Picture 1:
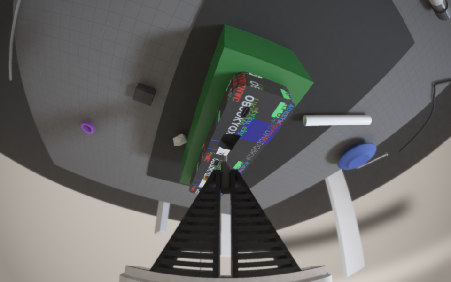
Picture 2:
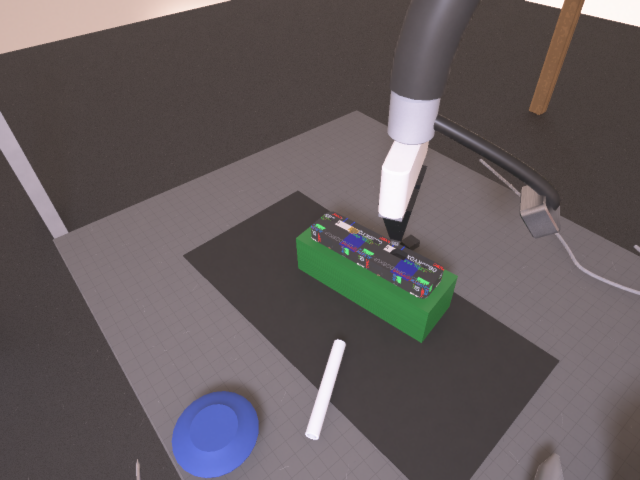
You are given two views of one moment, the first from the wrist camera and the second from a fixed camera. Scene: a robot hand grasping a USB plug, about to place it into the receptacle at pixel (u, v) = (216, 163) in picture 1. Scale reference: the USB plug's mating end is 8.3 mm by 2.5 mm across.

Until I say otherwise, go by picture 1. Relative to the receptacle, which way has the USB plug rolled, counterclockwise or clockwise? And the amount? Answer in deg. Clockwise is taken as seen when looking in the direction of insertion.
Can't tell exactly from this view: probably between 3° clockwise and 31° counterclockwise. I'd look again from closer, or from another side.

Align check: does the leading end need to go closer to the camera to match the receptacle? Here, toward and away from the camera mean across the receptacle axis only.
no
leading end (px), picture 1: (225, 158)
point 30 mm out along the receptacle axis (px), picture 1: (215, 193)
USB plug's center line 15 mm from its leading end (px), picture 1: (225, 175)
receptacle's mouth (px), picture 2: (375, 241)
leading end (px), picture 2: (394, 244)
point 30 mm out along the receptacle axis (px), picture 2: (377, 222)
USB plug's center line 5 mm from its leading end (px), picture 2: (395, 241)
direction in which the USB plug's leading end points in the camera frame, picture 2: [0.02, 0.73, 0.68]
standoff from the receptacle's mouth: 10.4 mm
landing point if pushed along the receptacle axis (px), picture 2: (394, 251)
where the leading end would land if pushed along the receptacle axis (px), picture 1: (225, 147)

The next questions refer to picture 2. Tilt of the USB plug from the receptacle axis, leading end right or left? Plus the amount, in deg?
Hard to tell from this view: somewhere between 27° left and 4° right. A closer look or another angle would help.
